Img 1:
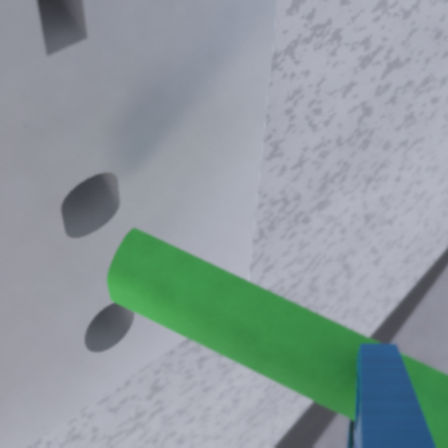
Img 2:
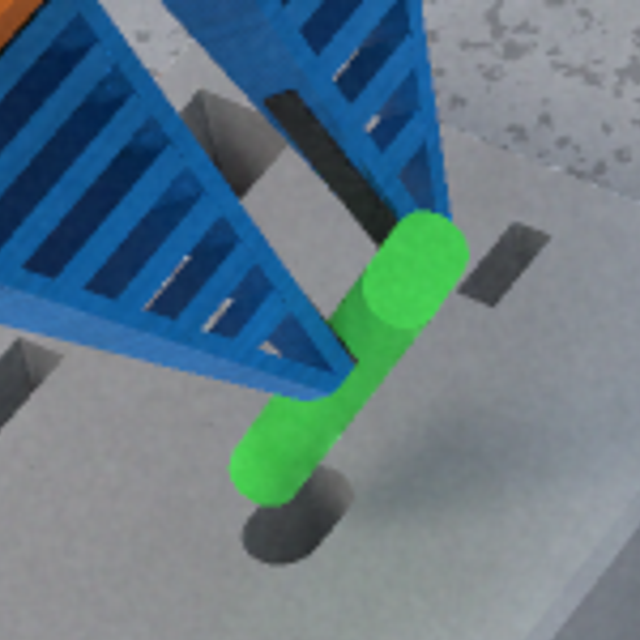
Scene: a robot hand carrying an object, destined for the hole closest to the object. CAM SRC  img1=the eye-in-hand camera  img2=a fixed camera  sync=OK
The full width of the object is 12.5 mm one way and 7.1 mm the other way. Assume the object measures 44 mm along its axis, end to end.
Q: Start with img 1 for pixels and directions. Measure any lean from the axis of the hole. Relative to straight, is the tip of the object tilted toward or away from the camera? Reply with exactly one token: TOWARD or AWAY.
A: TOWARD

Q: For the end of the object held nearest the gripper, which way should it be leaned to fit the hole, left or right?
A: left
